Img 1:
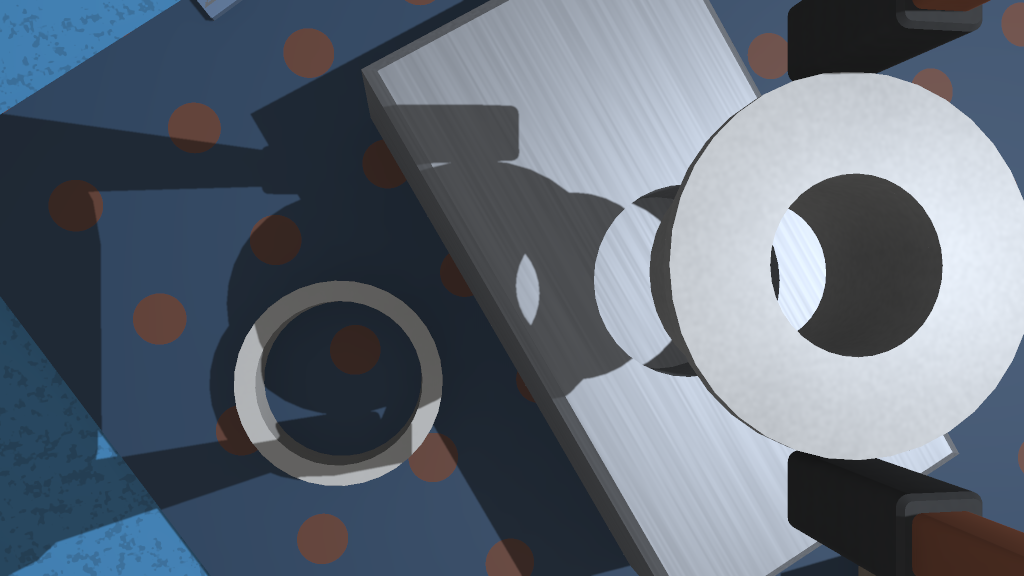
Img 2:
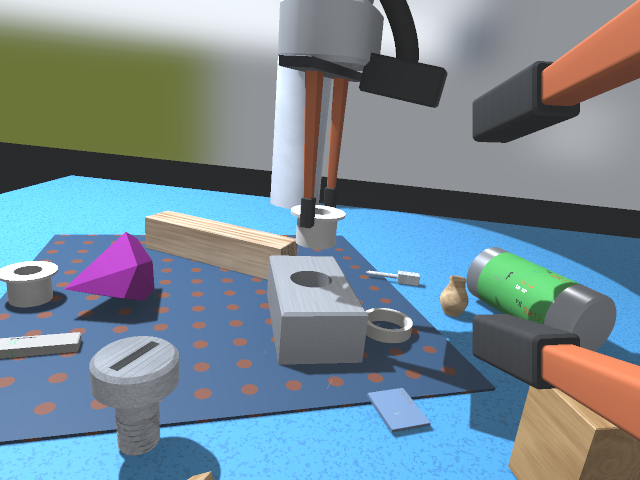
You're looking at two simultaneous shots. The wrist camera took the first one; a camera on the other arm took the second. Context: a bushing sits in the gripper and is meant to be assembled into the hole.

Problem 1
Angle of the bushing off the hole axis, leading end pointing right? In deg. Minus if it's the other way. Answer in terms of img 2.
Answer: 0
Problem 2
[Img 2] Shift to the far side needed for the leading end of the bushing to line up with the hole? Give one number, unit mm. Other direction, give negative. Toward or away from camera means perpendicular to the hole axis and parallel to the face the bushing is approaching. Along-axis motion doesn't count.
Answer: 1
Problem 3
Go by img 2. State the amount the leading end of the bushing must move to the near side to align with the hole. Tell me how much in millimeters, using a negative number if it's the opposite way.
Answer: -1
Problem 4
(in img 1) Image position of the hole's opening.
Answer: (688, 280)
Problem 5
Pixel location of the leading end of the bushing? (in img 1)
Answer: (758, 272)
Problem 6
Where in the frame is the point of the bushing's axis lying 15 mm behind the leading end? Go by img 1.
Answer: (815, 268)
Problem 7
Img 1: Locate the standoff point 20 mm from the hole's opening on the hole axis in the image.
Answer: (736, 276)
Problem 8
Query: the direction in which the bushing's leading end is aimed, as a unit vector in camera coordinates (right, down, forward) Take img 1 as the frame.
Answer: [-0.13, 0.01, 0.99]
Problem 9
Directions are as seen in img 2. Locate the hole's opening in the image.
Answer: (311, 278)
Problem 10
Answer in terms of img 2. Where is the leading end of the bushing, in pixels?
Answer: (315, 242)
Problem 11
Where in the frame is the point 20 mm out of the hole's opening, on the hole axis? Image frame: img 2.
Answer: (313, 253)
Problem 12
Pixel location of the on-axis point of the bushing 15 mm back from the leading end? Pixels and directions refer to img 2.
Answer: (317, 222)
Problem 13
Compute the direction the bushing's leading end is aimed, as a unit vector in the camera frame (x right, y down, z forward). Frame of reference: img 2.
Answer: [-0.09, 0.95, 0.30]
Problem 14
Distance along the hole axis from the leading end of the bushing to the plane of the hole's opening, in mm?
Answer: 29 mm
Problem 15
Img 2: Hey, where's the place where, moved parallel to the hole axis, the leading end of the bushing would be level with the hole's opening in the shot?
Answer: (312, 279)
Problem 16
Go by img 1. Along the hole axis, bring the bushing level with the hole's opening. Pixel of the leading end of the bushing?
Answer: (683, 278)
